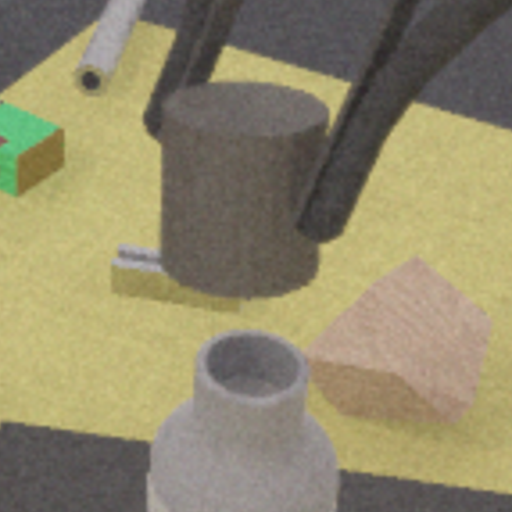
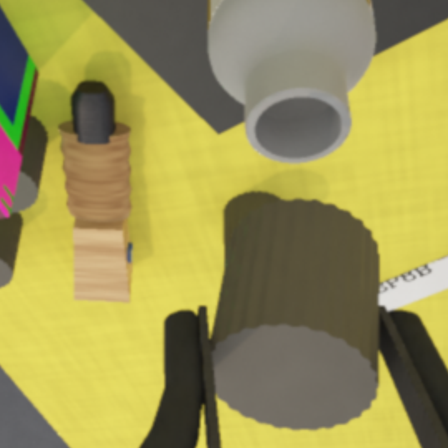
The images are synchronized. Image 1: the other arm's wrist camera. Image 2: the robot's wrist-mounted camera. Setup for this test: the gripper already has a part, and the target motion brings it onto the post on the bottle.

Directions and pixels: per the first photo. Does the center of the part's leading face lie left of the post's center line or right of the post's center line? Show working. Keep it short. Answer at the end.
Leading end at (238, 263), post at (252, 364)
Gap along the axis ≈ 24.0 mm
Pushed straight on, it lands at (229, 378)
Its miss has a component of 21.0 px left
Scale that way ≈ 6.17 px/mm
Offset = 21.0 / 6.17 = 3.4 mm
Answer: Left
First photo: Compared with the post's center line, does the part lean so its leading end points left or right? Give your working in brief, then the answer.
Leading end at (238, 263)
20 mm back along its center line: (243, 143)
If it were straight, that would be at (246, 156)
The difference has a component of 3.7 px left
At about 6.8 px/mm, that's 3.7 / 6.8 = 0.5 mm
Its rear end leans asin(0.5 / 20) = 1° that way, so its leading end points right
Answer: Right
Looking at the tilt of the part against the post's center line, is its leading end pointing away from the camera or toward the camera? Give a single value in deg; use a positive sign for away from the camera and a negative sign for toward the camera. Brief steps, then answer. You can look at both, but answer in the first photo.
If it were straight, the part would be seen about 52° from end-on
It's seen about 64° from end-on
Its rear end leans 64 - 52 = 12° away from the camera, so its leading end points toward the camera
Answer: -12
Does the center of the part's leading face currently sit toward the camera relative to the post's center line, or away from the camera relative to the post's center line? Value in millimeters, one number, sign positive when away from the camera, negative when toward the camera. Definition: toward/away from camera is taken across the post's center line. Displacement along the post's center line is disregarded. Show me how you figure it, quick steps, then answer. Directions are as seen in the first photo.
The first photo: leading end at (238, 263), post at (252, 364)
The second photo: leading end at (302, 254), post at (298, 128)
Let g be the gap along the axis, d the offset away from the first photo's camera, and s the offset to the right in the first photo
s ≈ -3.4 mm
In the first photo it looks 15.3 mm out along the axis: 0.75 g + 0.66 d + 0.01 s = 15.3
In the second photo it looks 20.6 mm out along the axis: 0.71 g - 0.61 d - 0.35 s = 20.6
Solving: g = 23.9 mm, d = -4.0 mm
Answer: -4.0
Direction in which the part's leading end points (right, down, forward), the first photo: [0.02, 0.94, 0.34]
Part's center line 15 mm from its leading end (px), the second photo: (295, 323)
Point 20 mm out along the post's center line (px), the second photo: (305, 215)
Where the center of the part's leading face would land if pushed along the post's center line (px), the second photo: (294, 149)
